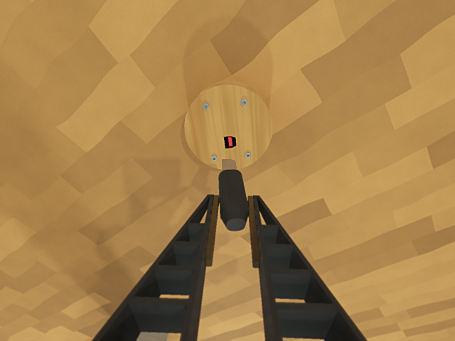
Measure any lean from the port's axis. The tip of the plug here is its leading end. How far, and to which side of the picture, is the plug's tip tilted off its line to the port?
6° to the left

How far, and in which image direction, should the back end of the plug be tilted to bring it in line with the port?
6° to the left

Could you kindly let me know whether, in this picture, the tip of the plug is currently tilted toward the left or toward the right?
The tip is tilted toward the left.

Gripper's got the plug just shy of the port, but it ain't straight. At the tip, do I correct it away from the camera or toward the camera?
Away
